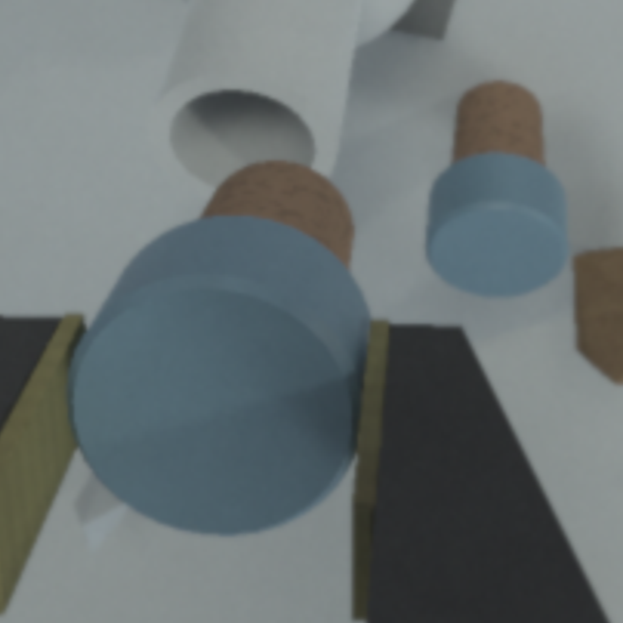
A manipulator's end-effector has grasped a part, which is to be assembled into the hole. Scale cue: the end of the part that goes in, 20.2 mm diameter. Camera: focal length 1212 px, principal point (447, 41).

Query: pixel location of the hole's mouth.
(242, 144)

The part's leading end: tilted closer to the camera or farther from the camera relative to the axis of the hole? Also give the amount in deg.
Farther, 23°

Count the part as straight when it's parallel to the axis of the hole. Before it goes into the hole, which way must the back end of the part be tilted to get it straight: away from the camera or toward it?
The back end must be tilted 23° away from the camera.

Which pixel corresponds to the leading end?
(279, 230)

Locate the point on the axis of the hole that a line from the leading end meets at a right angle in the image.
(216, 247)

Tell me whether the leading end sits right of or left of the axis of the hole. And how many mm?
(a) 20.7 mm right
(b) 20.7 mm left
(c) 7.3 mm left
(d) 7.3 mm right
d

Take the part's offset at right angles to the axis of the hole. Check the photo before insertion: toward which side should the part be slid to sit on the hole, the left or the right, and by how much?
The left, 7.3 mm

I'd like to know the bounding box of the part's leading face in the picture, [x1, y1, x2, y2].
[204, 160, 353, 298]

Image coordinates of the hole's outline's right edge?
(314, 159)

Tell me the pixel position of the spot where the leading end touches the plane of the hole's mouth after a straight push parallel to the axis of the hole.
(300, 127)

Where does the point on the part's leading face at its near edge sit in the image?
(297, 163)

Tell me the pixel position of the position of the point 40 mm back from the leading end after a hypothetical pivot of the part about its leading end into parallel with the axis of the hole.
(218, 528)

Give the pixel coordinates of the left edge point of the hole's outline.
(169, 128)

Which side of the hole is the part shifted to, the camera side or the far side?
The camera side, 5.7 mm.

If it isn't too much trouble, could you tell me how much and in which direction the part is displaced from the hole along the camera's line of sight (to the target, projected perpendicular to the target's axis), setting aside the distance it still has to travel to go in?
5.7 mm toward the camera

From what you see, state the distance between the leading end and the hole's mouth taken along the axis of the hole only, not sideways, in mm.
19.1 mm

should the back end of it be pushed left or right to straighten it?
right

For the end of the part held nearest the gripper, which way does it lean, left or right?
left

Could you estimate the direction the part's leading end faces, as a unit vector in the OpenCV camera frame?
[0.02, -0.27, 0.96]
